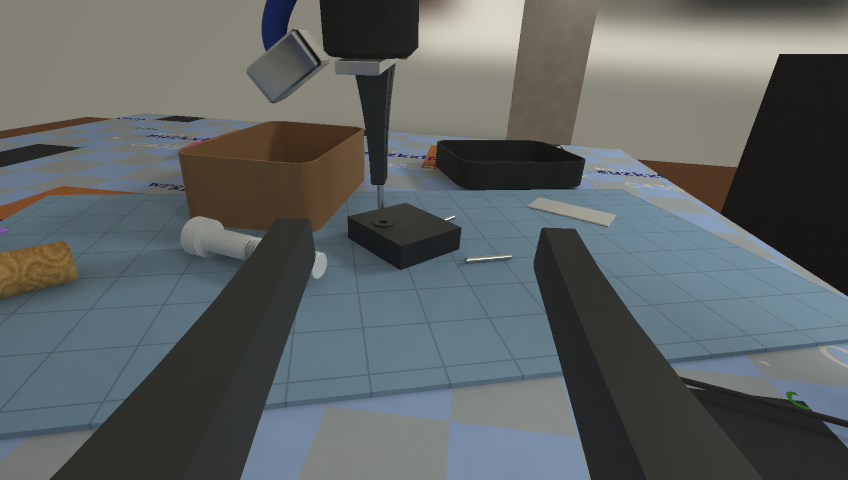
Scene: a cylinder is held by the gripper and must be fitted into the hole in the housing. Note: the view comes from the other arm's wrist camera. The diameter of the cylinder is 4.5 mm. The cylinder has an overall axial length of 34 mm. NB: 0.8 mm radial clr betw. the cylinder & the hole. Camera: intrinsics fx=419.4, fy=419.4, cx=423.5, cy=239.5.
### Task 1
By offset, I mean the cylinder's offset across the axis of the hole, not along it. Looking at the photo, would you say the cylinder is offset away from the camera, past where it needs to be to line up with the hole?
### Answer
Yes

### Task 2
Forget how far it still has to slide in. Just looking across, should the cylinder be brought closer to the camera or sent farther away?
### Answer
closer

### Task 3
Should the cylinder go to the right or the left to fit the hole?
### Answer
It should go to the right.

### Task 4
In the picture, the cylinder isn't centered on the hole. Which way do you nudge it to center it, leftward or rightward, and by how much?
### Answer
Rightward, 1.5 mm
